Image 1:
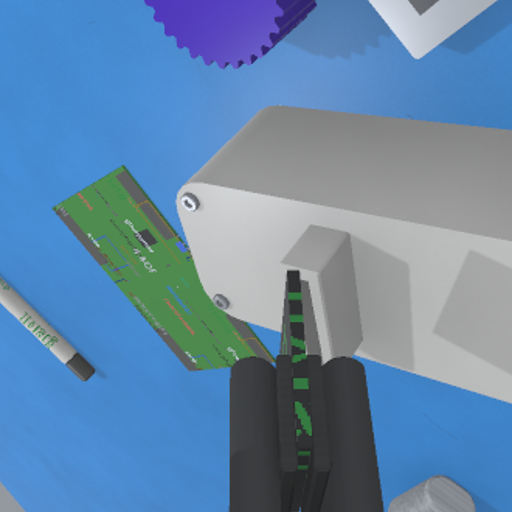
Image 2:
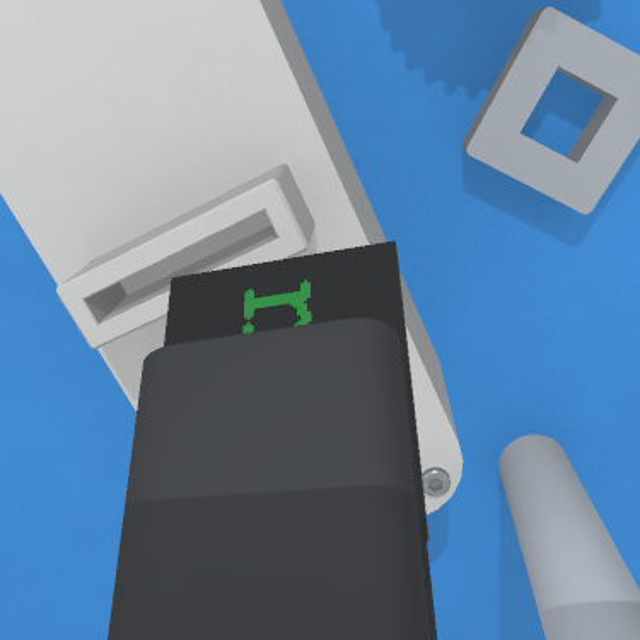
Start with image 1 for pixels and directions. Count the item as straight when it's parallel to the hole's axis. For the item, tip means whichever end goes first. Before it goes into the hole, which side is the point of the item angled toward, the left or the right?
It's angled toward the left.

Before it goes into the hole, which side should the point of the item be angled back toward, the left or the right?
It should be angled back toward the right.

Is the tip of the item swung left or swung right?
It's swung left.

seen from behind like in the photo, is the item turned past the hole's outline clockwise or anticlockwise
clockwise

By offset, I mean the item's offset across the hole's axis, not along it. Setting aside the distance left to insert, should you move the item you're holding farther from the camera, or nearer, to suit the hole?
Farther

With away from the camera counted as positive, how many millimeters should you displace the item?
13.2 mm

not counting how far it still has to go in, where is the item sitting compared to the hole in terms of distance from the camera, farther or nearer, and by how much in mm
nearer, 13.2 mm
